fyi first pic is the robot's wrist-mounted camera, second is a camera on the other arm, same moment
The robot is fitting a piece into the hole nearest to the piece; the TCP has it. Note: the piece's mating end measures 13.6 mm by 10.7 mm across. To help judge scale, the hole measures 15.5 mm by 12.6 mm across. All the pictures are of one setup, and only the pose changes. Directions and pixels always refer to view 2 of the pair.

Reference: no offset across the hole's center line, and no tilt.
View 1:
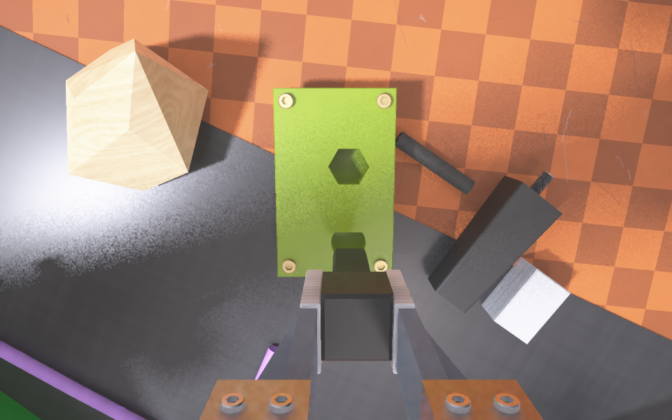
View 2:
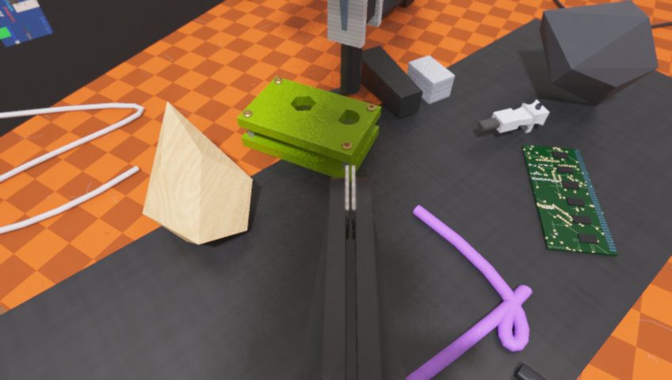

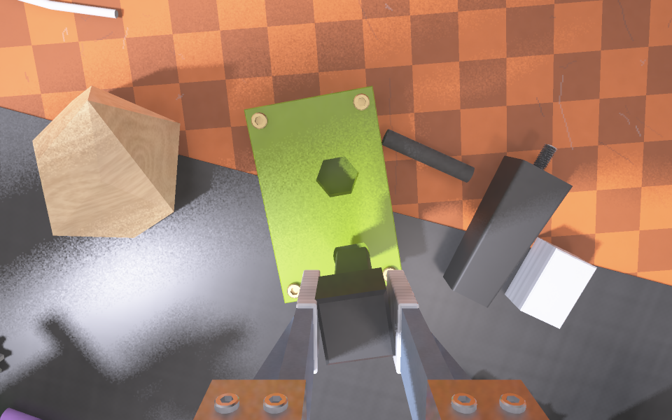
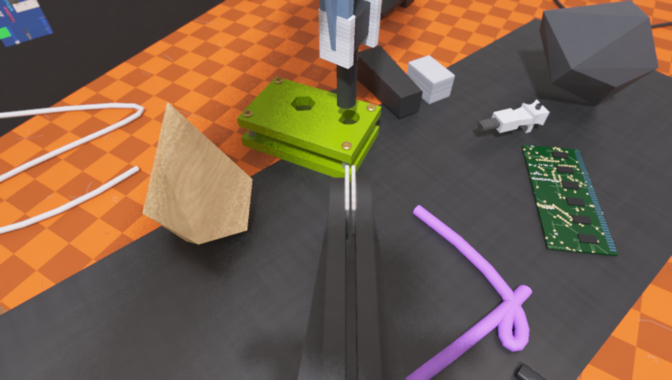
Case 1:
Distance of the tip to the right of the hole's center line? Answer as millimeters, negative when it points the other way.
-2.0

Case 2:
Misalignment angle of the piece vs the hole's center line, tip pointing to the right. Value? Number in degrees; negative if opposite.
1

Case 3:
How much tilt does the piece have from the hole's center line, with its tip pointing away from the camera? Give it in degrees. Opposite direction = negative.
1

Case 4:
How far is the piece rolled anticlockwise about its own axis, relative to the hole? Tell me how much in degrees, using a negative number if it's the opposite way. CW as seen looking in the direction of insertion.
-1
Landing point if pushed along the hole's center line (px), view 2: (345,115)
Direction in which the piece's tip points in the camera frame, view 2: [0.00, 0.63, 0.78]

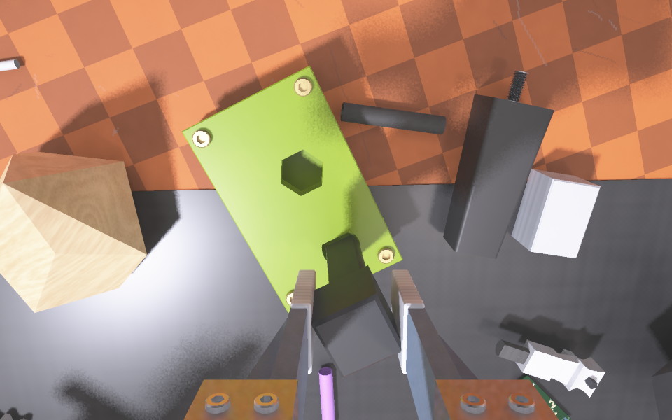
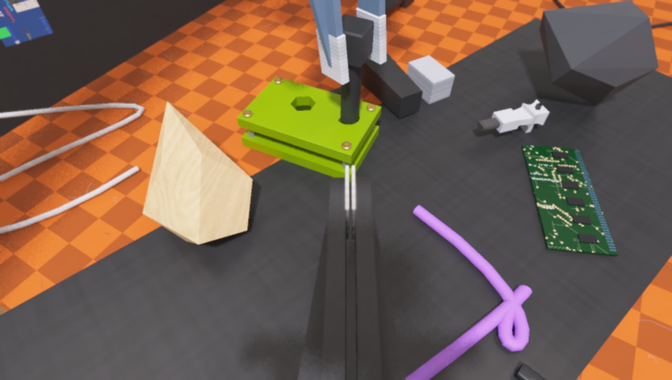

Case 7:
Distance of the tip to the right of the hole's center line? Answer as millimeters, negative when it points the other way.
0.5

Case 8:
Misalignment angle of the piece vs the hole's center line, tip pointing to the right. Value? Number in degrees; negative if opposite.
0

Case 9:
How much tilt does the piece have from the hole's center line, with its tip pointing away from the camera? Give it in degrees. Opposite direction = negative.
0

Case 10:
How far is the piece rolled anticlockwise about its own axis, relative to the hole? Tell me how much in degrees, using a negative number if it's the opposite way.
0
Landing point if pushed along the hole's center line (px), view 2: (349,116)
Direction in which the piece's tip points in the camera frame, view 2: [-0.01, 0.64, 0.76]

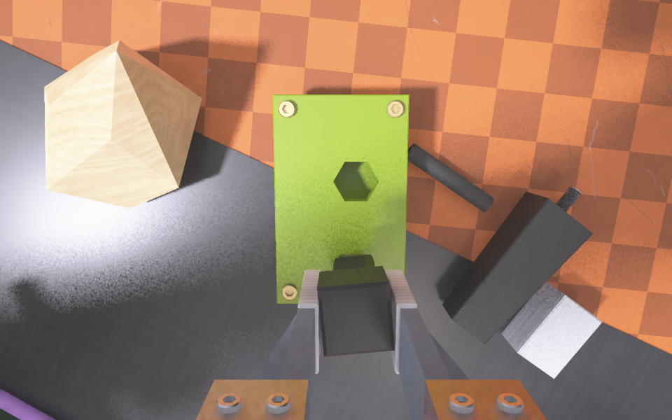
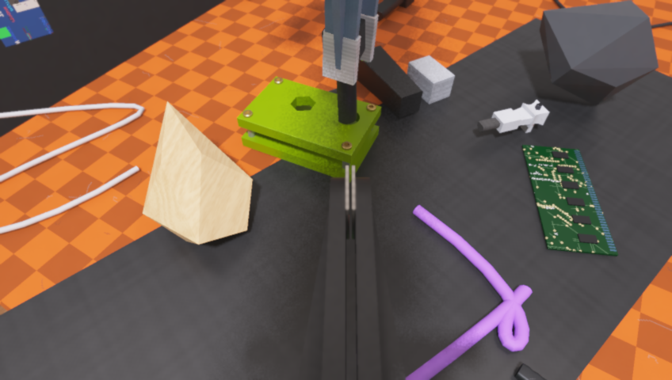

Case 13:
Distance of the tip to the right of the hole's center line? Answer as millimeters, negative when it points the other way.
-1.0

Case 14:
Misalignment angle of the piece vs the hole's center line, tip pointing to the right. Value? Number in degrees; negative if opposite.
3

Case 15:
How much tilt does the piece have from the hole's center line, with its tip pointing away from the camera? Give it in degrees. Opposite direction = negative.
-1

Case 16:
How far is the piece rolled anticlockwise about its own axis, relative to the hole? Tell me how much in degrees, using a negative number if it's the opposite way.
5
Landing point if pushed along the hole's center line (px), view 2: (346,119)
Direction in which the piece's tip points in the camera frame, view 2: [0.04, 0.66, 0.75]
